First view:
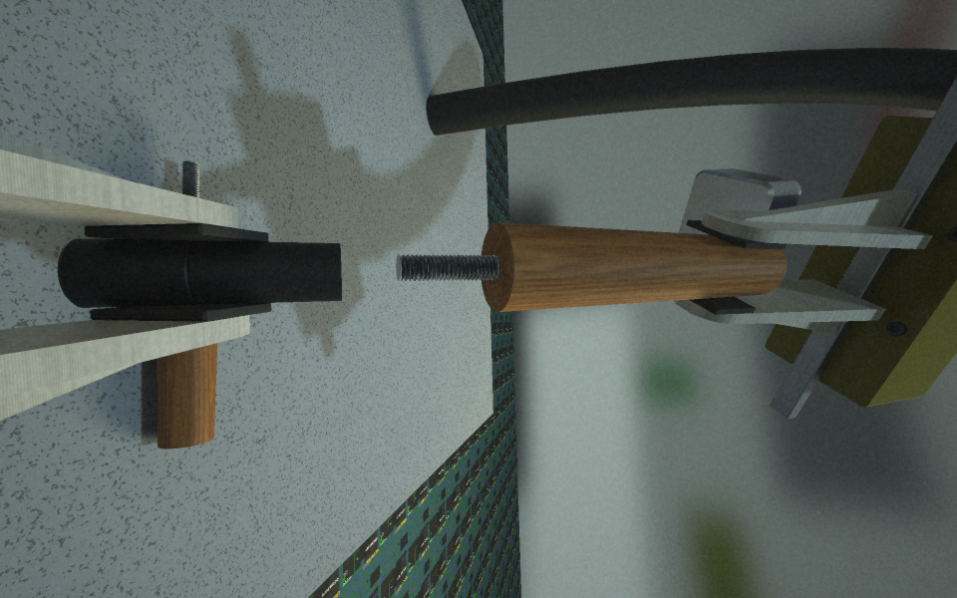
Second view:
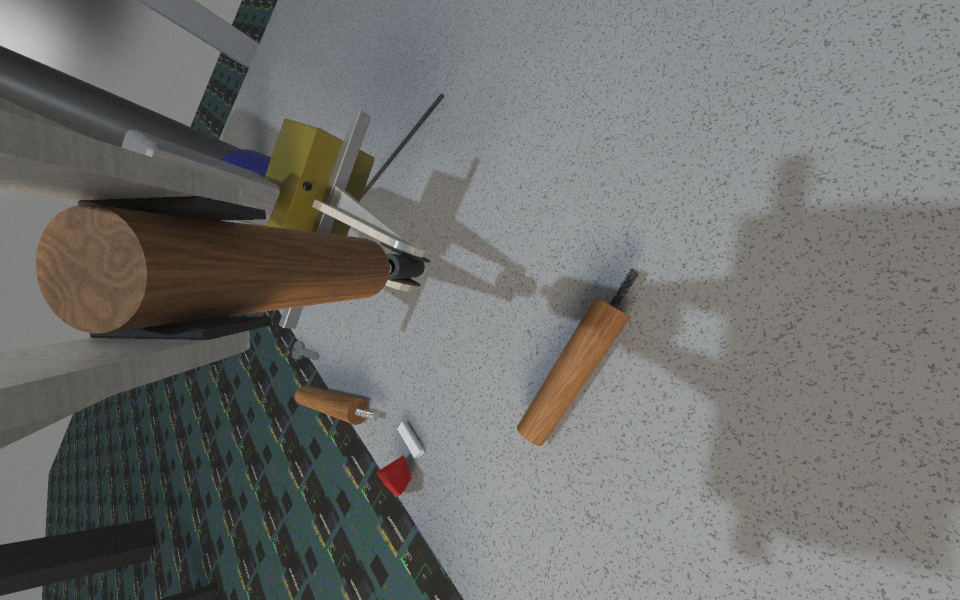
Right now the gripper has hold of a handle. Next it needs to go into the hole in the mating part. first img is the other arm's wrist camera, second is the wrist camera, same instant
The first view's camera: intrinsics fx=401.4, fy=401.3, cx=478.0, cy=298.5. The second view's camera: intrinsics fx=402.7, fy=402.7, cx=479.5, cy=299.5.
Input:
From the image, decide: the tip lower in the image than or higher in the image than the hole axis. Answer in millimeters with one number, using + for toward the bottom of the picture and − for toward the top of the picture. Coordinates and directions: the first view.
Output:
-0.8
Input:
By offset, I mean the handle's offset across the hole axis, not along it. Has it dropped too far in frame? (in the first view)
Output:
No
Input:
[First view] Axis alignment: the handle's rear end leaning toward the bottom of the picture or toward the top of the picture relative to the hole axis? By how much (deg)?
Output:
0°
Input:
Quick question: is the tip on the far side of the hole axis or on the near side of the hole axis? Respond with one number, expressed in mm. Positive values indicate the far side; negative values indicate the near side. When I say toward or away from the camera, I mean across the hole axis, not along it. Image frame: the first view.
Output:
3.6
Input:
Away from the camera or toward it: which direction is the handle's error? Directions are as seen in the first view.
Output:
Away from the camera.
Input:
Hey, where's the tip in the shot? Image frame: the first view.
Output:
(397, 267)
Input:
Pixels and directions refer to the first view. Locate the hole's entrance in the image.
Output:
(341, 272)
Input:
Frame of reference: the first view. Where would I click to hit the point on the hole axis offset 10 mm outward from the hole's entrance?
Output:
(392, 271)
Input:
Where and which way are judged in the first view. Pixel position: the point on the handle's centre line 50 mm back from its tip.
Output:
(592, 267)
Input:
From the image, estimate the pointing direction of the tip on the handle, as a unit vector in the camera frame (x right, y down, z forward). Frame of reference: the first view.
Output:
[-0.94, 0.03, -0.33]
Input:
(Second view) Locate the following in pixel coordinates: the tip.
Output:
(384, 268)
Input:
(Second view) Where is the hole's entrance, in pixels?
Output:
(386, 266)
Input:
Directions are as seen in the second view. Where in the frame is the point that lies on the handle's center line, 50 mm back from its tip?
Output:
(319, 268)
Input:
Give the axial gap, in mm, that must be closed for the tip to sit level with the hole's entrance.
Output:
11.7 mm
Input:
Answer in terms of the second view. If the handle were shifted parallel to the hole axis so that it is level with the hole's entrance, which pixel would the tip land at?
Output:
(394, 268)
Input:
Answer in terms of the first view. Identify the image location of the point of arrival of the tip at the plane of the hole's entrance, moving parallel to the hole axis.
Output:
(340, 268)
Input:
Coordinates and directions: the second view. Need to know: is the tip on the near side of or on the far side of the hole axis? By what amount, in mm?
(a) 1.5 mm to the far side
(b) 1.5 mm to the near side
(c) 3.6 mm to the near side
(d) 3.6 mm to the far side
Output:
c
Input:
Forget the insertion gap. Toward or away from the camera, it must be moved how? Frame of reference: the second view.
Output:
Away from the camera
